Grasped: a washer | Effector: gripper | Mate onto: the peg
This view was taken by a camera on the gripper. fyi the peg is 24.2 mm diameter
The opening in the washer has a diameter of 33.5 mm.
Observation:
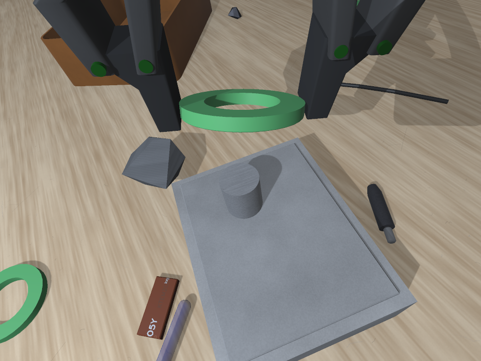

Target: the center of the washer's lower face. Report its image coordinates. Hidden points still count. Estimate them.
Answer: [242, 113]
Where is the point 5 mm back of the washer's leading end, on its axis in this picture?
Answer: [242, 101]
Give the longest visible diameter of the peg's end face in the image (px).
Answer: 41
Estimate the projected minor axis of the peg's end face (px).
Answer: 32
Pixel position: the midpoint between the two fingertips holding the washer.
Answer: [242, 110]
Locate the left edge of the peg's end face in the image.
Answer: [218, 182]
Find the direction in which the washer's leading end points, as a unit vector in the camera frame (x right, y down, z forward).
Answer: [0.00, 0.88, 0.48]
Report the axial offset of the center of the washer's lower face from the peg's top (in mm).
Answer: 48
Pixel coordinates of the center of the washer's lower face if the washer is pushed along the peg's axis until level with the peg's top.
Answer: [252, 177]
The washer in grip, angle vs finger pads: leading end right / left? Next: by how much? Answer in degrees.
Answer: 3.4° left
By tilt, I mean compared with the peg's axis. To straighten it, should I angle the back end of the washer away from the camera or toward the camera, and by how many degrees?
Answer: Toward the camera, 23.7 degrees
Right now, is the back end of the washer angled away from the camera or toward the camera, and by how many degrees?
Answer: Away from the camera, 23.7 degrees
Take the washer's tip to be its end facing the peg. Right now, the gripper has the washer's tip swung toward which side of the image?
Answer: Left
